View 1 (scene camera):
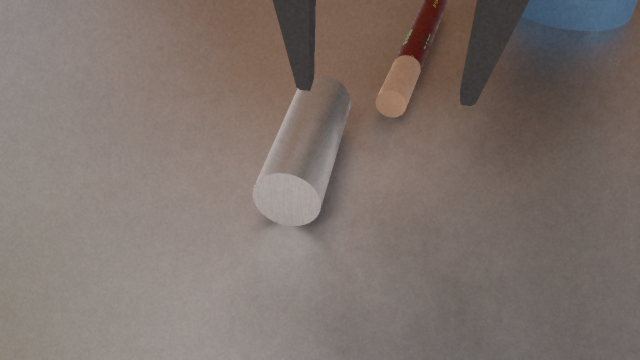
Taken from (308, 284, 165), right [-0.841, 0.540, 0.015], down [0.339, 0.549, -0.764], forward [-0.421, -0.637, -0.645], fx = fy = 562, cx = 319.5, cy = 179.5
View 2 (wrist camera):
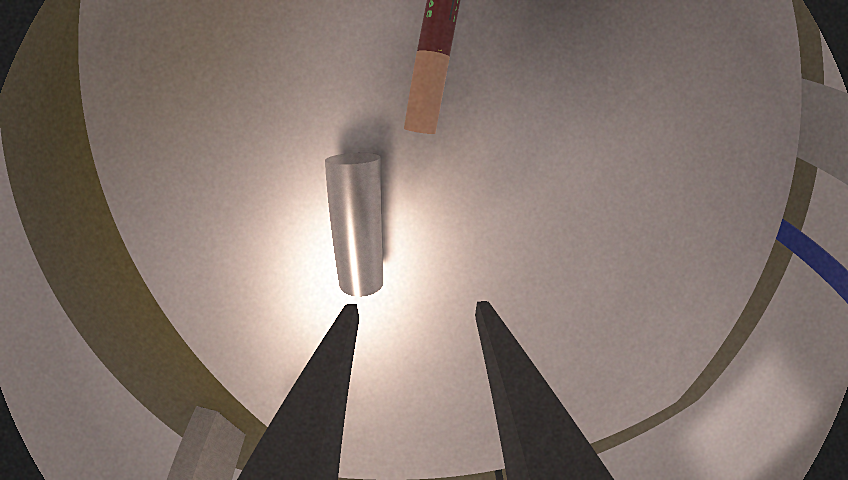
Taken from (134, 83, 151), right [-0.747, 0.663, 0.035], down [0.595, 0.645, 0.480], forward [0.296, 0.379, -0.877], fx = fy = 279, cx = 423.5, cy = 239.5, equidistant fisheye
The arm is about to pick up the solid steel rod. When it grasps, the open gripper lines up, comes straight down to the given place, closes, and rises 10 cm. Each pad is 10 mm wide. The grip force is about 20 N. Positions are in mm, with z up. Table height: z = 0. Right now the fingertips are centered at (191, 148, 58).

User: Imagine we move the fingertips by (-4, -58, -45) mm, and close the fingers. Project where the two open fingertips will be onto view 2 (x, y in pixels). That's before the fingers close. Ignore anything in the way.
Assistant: (300, 186) and (398, 181)

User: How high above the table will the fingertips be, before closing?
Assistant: 13 mm

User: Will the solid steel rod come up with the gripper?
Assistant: Yes.
